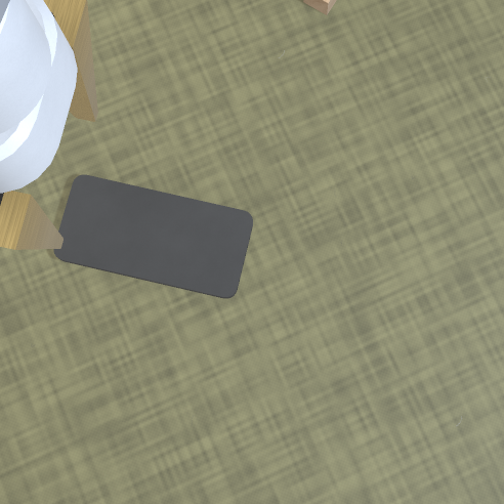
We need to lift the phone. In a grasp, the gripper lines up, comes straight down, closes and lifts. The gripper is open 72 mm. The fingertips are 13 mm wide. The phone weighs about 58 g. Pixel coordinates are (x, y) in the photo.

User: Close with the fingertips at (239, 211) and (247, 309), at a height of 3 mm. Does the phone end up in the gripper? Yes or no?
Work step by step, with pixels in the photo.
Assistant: Way in: a finger hits the phone at (231, 207).
Answer: No
